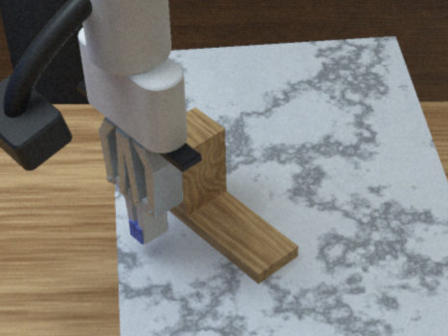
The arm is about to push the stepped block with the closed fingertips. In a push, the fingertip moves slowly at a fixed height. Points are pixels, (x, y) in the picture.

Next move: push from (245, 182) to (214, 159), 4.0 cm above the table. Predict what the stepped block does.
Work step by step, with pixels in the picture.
In the picture, it goes mostly left.
The center of mass is at (204, 185). Projected to the push's height, it's at (204, 173).
The push's line passes above the center of mass.
Pushing left, above the center of mass, turns it counterclockwise.
Answer: It slides, and turns counterclockwise by about 15° (seen from above).
